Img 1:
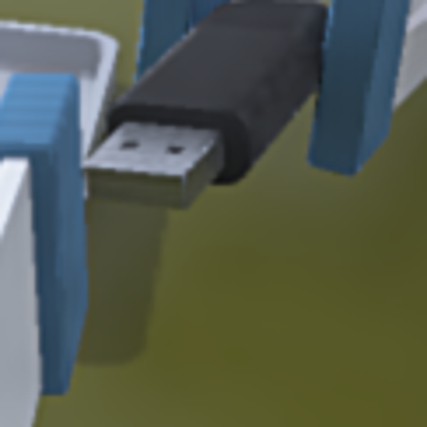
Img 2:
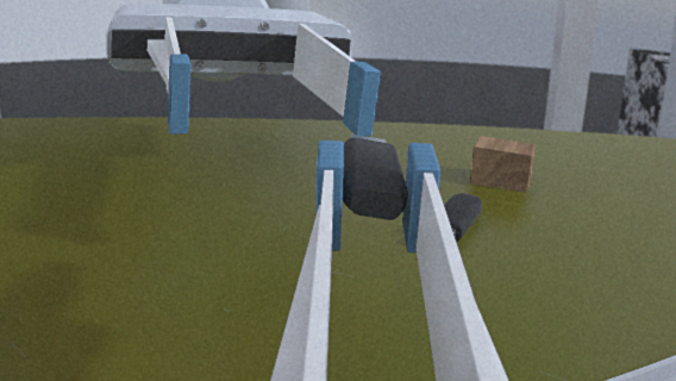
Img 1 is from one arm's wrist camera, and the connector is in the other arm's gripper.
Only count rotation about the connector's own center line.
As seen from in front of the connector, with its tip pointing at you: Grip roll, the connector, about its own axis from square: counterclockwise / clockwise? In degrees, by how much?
counterclockwise, 8.7°
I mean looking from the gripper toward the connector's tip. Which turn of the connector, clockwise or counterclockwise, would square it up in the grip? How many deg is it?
counterclockwise, 8.7°
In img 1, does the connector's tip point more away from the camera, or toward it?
toward
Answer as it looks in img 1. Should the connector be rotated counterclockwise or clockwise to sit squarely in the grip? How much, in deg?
clockwise, 8.7°
